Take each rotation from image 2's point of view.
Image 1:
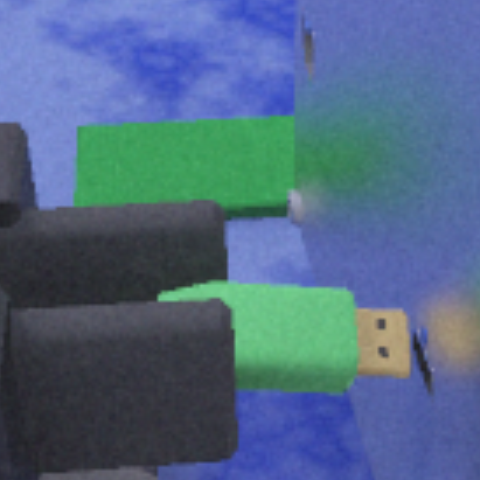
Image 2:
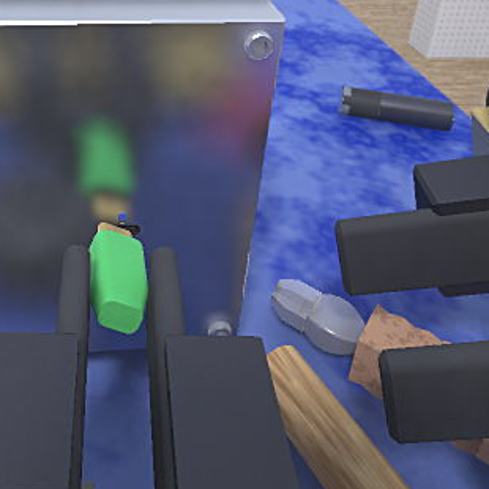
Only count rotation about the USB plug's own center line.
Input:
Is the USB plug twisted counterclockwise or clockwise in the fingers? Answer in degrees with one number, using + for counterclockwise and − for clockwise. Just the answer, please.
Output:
-21
